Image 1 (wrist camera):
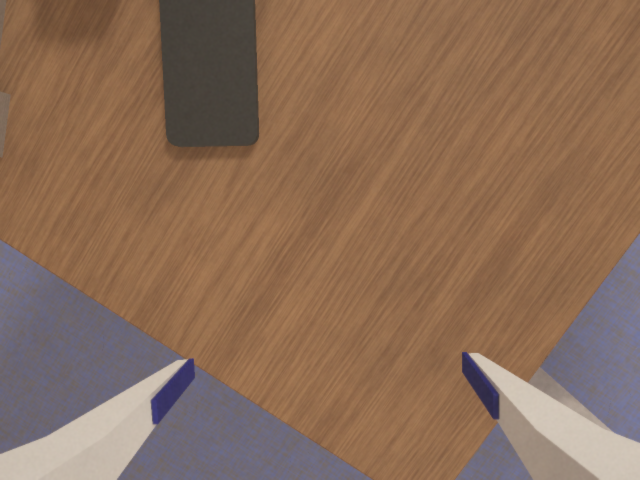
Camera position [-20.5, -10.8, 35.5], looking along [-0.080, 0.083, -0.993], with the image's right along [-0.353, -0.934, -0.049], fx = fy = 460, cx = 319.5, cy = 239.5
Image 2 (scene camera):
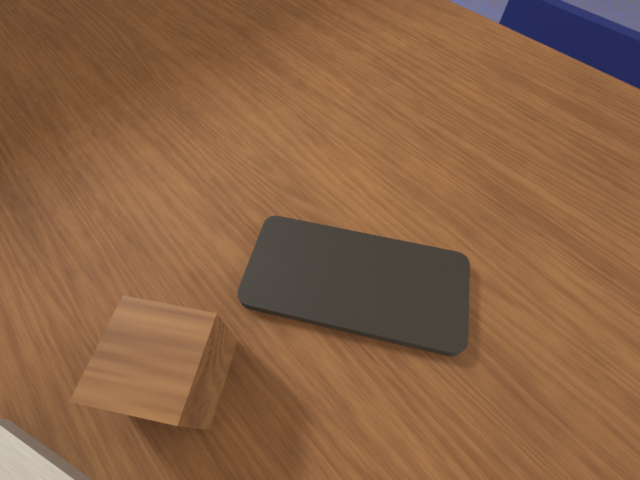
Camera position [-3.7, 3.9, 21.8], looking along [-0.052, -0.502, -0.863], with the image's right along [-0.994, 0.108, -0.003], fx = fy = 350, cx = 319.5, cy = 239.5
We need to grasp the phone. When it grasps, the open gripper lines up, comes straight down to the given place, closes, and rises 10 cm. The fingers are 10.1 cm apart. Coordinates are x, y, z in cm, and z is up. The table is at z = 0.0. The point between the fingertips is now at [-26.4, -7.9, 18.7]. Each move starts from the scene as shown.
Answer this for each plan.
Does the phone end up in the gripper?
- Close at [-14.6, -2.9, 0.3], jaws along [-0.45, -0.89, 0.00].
No
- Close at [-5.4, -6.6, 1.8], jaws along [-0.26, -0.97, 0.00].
No
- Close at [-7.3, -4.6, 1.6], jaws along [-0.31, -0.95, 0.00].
No
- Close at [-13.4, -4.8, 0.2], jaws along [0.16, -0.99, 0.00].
No
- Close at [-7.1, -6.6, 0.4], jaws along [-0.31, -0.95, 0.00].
Yes
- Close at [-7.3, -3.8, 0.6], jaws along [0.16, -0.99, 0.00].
No
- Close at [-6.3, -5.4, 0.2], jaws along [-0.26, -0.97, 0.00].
Yes
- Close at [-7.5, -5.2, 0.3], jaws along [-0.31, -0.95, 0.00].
Yes
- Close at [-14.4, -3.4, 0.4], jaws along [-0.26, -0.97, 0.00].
No
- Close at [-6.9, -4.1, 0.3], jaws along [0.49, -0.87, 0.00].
No
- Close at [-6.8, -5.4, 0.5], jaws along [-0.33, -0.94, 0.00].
Yes
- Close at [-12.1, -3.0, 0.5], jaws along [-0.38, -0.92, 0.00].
Yes
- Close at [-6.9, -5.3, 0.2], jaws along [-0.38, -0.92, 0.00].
Yes
